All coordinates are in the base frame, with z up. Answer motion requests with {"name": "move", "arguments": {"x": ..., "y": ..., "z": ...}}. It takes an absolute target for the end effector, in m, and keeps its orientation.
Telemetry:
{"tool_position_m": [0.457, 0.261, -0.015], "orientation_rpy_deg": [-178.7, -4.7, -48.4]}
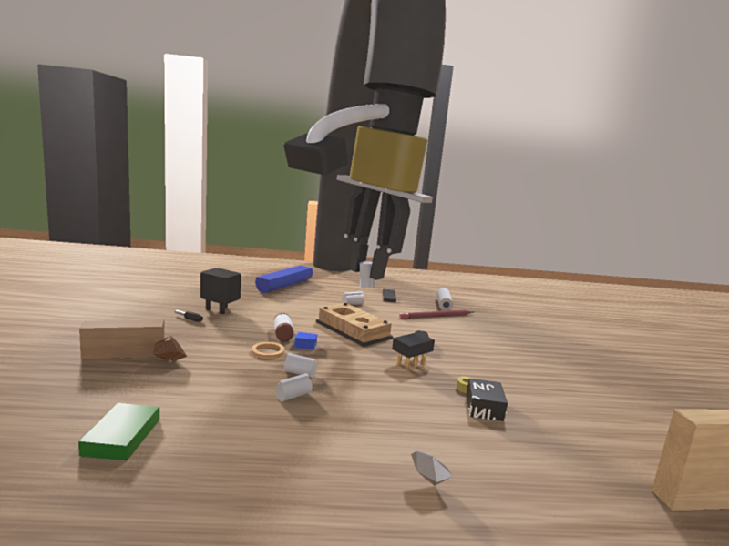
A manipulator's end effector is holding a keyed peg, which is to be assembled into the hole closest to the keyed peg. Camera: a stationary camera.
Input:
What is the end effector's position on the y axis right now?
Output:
0.261
